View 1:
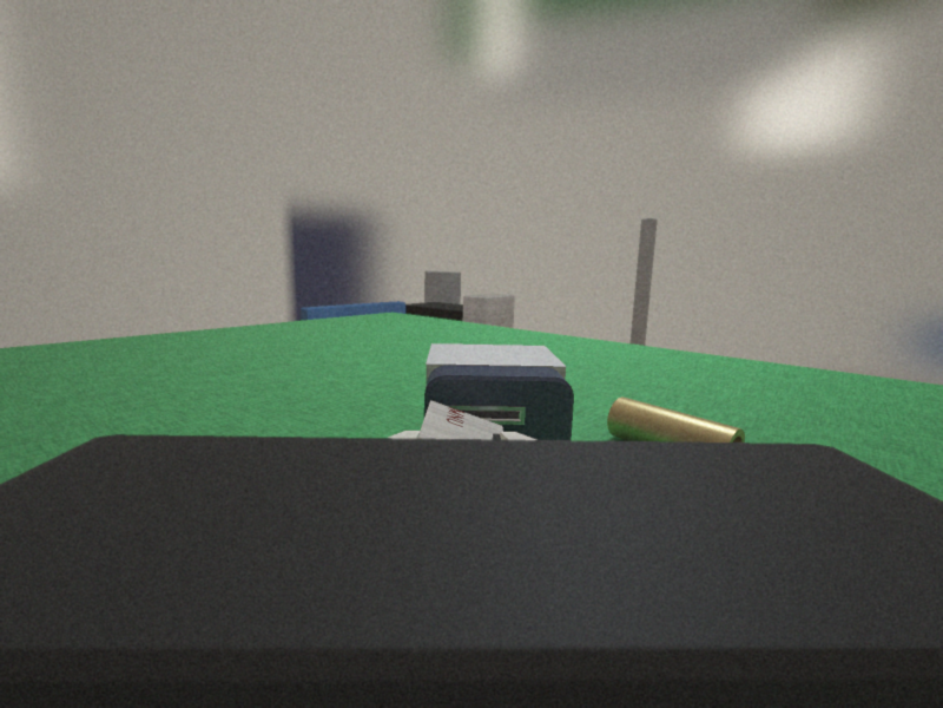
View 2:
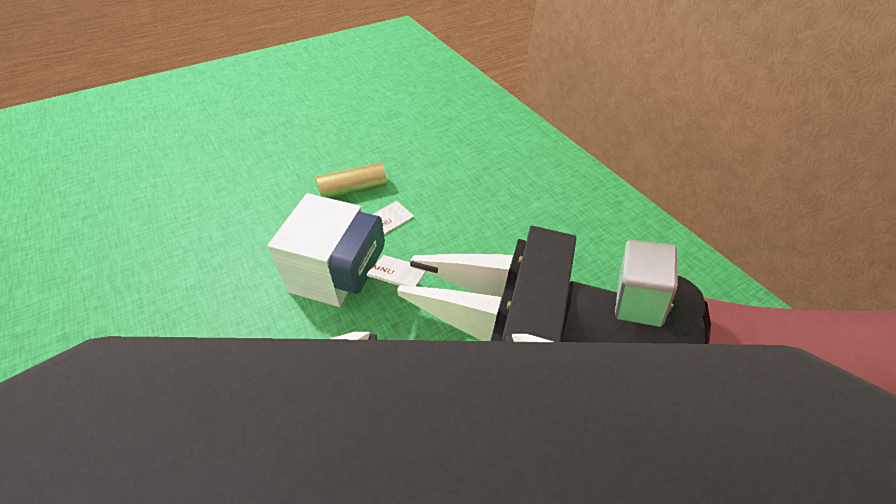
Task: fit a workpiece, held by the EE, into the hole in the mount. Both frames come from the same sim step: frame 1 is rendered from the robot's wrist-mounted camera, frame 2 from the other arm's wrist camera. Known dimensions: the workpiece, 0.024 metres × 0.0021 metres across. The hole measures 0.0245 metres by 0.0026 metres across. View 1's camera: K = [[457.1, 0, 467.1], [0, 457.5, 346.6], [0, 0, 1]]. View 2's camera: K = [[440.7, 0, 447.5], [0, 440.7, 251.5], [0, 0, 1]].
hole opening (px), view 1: (483, 415)
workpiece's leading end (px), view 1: (465, 416)
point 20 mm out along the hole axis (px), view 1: (487, 437)
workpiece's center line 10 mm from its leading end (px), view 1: (464, 426)
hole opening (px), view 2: (367, 257)
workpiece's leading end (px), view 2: (375, 265)
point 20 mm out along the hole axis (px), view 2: (395, 264)
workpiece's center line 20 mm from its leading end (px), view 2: (403, 273)
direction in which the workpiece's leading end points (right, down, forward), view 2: [-0.94, -0.26, 0.21]
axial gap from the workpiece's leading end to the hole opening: 8.6 mm
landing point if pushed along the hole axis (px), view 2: (363, 261)
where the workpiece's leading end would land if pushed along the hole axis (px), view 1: (464, 407)
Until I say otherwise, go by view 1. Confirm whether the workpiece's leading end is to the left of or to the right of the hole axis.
left
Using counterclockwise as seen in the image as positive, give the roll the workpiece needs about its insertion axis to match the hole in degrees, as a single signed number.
18.6
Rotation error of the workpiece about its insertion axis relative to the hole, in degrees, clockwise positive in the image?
+18.6
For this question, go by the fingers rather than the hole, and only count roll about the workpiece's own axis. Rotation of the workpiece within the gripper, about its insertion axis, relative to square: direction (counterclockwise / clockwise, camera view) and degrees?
clockwise, 18.6°
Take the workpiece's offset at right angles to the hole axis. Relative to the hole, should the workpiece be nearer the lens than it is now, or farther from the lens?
Farther
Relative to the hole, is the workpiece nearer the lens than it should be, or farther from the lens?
Nearer
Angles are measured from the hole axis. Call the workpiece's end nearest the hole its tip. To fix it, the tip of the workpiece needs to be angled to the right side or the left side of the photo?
It needs to be angled to the left side.
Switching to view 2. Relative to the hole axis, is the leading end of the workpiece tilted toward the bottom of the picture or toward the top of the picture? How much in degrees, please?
up, 1.5 deg
